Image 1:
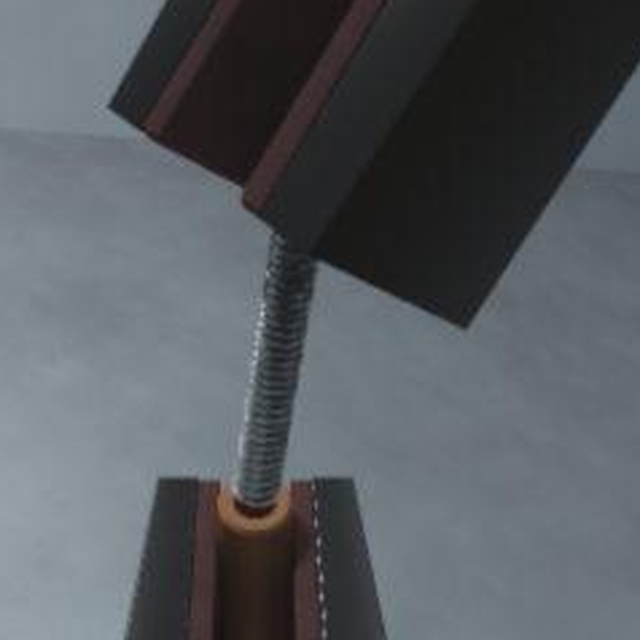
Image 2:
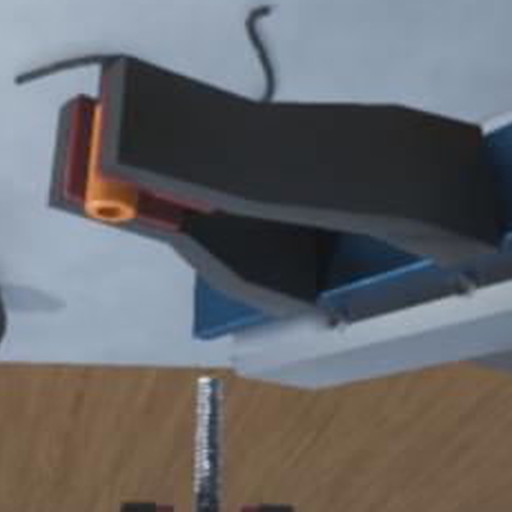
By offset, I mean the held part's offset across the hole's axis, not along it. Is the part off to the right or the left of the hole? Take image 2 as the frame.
It's off to the right.
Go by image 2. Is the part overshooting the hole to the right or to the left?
right
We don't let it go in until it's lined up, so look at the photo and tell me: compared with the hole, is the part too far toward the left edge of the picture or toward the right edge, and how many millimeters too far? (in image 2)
Toward the right edge, 17.5 mm
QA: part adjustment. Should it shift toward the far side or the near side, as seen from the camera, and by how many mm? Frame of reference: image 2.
Near side, 11.5 mm
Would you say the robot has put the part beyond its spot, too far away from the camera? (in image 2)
Yes
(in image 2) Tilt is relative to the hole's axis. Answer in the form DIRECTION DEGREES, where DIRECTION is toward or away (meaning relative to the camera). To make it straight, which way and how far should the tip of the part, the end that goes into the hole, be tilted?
toward 10
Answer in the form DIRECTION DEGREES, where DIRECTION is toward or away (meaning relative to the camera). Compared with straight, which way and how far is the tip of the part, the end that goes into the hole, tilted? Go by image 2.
away 10
